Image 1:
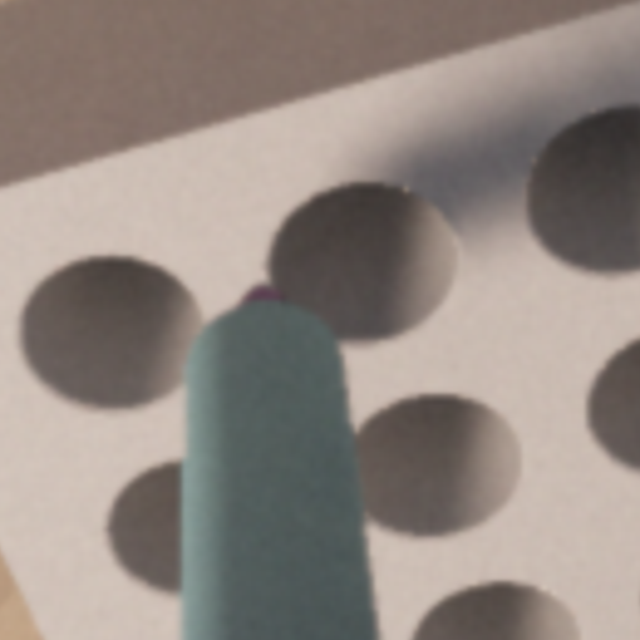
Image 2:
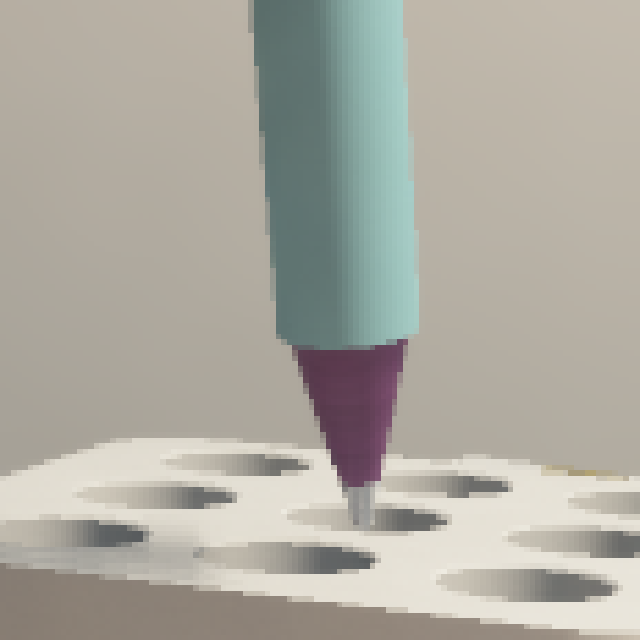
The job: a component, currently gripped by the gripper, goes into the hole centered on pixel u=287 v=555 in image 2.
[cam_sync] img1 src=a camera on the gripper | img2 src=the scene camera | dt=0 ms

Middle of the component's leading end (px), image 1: [260, 286]
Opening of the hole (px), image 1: [363, 266]
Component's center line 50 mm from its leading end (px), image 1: [273, 523]
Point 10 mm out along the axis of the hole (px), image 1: [368, 320]
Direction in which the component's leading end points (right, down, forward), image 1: [0.00, -0.41, 0.91]
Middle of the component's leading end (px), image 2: [362, 527]
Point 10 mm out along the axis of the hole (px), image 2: [290, 463]
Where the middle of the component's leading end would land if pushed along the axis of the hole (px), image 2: [360, 571]
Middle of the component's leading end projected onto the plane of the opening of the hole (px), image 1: [259, 261]

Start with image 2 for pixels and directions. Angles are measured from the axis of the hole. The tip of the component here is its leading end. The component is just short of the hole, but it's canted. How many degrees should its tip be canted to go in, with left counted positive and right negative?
+6°

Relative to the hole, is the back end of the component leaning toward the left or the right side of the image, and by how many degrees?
Toward the left side, 6 degrees

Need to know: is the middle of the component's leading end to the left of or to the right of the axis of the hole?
Right

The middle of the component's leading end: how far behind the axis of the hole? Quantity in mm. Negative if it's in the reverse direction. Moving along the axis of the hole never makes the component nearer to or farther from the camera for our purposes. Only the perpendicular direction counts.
-7

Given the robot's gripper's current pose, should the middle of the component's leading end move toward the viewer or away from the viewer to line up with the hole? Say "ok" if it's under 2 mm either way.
Away

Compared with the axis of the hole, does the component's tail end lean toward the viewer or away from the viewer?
Toward

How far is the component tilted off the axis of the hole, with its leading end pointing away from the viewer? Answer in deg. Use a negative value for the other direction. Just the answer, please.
8
